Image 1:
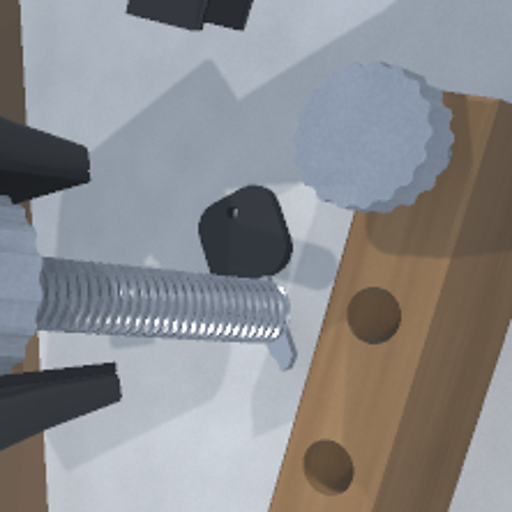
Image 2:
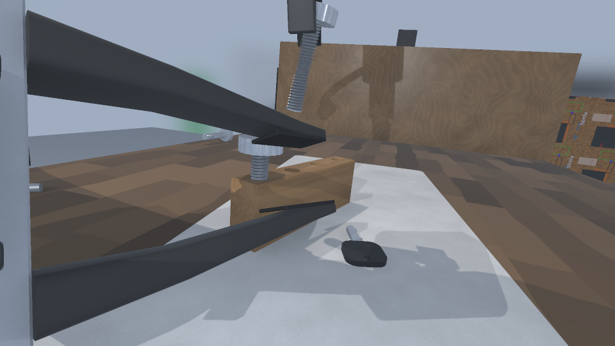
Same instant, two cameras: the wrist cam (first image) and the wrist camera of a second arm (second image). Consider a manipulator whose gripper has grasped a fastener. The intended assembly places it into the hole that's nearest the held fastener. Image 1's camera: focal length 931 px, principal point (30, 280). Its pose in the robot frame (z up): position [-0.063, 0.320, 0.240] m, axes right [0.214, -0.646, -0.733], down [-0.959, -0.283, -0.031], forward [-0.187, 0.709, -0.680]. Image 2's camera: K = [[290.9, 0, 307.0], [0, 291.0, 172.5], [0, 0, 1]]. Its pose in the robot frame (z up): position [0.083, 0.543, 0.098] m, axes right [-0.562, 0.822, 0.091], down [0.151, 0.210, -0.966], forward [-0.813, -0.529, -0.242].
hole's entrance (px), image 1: (373, 315)
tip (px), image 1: (268, 312)
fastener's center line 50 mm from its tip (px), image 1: (44, 293)
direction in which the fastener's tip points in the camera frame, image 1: [0.84, 0.08, 0.54]
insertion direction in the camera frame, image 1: [0.73, 0.03, 0.68]
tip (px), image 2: (293, 110)
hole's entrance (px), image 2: (292, 170)
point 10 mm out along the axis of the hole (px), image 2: (293, 157)
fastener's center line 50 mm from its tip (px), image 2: (310, 37)
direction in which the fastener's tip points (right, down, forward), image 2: [-0.24, 0.91, 0.33]
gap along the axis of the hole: 45 mm
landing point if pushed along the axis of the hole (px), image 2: (289, 169)
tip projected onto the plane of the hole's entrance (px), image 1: (383, 313)
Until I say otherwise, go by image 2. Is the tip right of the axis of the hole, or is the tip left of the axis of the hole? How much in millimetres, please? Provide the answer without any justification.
left, 2 mm
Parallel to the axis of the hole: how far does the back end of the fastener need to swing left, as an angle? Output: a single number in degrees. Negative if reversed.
8
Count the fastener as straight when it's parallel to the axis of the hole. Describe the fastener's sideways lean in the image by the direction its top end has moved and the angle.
Right, 8°
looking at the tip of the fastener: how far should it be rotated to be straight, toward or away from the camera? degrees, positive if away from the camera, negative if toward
-6°
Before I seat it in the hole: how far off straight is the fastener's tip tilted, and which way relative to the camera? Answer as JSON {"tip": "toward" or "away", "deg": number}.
{"tip": "away", "deg": 6}
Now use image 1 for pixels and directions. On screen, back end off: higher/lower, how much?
Higher, 3°
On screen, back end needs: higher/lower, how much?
Lower, 3°
